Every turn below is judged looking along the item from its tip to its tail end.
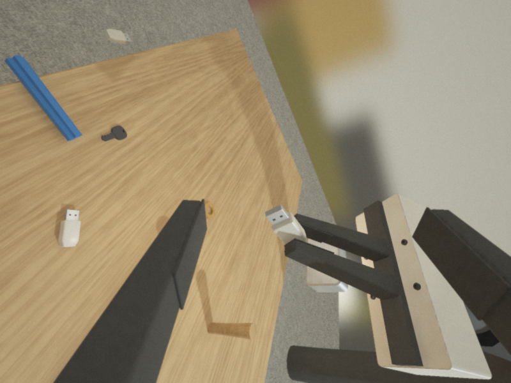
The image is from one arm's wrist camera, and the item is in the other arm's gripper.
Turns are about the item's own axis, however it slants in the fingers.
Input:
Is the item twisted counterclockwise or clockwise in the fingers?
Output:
Counterclockwise
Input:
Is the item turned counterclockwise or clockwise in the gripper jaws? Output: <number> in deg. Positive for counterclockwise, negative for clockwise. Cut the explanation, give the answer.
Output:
+16.9
